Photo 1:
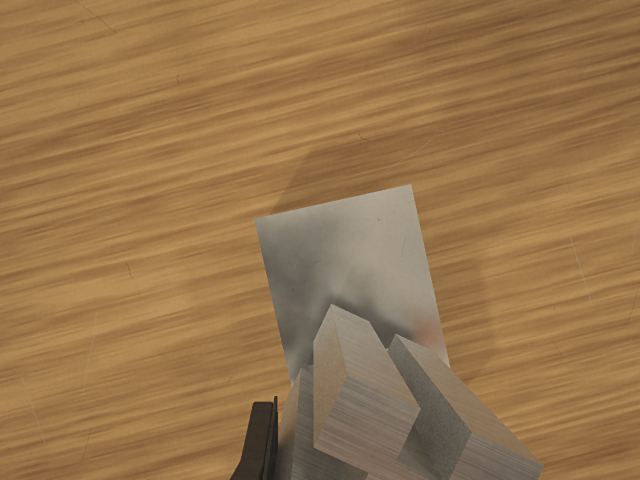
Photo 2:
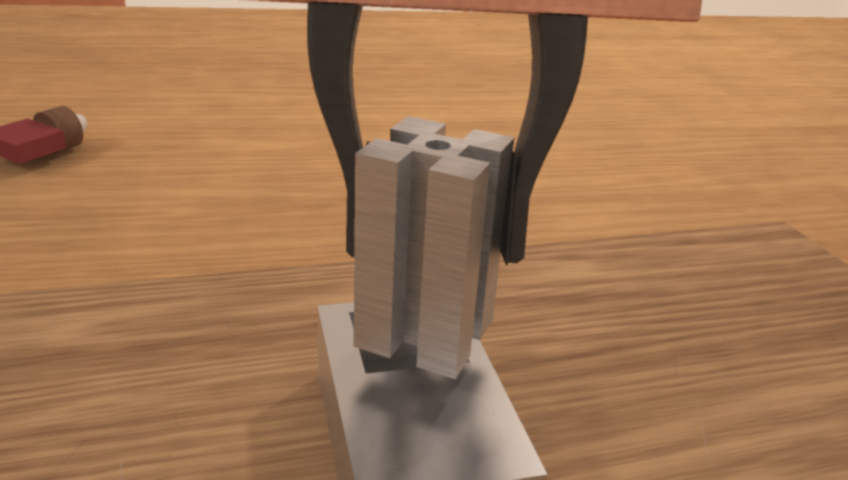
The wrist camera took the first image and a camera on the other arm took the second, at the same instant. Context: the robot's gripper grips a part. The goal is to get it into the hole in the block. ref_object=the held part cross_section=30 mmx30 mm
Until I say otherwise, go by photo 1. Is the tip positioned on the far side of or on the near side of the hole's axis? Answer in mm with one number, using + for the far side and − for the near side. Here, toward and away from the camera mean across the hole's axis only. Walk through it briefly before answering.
Photo 1: tip at [358, 378], hole at [371, 405]
Photo 2: tip at [425, 333], hole at [406, 336]
Let g be the gap along the axis, d the offset away from photo 1's camera, and s the offset to the right in photo 1
s ≈ -1.3 mm
In photo 1 it looks -7.5 mm out along the axis: 0.39 g + 0.92 d + 0.01 s = -7.5
In photo 2 it looks 1.2 mm out along the axis: 0.81 g + 0.56 d - 0.19 s = 1.2
Solving: g = 9.6 mm, d = -12.2 mm
Answer: -12.2
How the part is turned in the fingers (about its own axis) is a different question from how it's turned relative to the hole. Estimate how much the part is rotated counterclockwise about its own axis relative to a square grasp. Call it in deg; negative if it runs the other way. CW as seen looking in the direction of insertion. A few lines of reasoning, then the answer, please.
Across its tip, its midline runs from [307, 354] to [409, 401]
Square in the fingers, that would run from [302, 377] to [414, 378]
So it's rolled about 24° clockwise
Answer: -24
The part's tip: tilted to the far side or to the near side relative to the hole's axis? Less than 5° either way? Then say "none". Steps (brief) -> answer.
Tip at [358, 378]
30 mm back along its center line: [373, 429]
If it were straight, that would be at [372, 429]
The difference has a component of 0.0 px to the near side
At about 4.97 px/mm, that's 0.0 / 4.97 = 0.0 mm
Its rear end leans asin(0.0 / 30) = 0° that way
Answer: none
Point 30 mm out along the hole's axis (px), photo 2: [411, 250]
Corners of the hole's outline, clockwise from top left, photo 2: [348, 312], [442, 303], [470, 362], [365, 373]
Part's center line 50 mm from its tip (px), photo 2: [436, 171]
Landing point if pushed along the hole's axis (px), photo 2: [423, 360]
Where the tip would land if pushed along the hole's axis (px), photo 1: [355, 366]
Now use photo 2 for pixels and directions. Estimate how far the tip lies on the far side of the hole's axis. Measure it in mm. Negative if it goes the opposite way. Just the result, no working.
-11.1
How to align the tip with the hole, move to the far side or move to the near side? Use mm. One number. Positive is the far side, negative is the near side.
11.1
